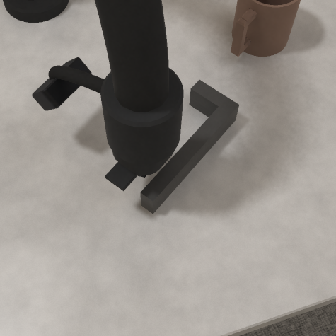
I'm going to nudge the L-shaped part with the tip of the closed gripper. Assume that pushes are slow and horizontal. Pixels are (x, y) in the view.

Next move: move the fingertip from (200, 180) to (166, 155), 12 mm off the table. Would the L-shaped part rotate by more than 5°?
Yes.
